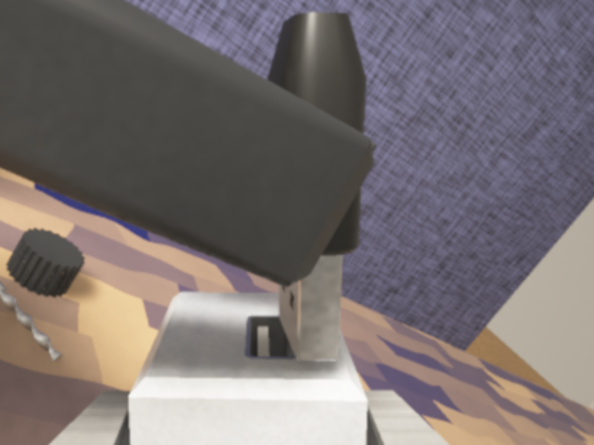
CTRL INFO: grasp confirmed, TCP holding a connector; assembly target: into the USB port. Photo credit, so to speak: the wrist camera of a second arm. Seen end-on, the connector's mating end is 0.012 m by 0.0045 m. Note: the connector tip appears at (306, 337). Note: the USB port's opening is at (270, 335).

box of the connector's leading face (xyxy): [278, 315, 339, 363]
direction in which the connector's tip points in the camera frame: [0.01, 0.98, 0.22]
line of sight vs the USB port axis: 67 degrees
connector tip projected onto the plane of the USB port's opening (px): (305, 357)

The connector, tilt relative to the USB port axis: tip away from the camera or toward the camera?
away

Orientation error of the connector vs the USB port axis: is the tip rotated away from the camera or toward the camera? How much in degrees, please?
2 degrees away

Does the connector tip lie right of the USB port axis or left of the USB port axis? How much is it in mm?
4.3 mm right

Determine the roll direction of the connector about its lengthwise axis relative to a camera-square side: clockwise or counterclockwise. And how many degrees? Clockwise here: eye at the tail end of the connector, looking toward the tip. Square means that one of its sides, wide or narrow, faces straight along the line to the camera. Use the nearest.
13 degrees counterclockwise

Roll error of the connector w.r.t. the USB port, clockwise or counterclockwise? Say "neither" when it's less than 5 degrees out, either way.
counterclockwise

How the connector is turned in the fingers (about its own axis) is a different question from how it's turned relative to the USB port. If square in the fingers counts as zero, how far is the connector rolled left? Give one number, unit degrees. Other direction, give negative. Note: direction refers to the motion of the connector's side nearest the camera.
-7

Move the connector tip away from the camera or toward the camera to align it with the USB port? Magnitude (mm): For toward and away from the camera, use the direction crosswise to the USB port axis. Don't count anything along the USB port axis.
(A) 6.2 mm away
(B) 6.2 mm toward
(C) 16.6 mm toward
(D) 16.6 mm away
A
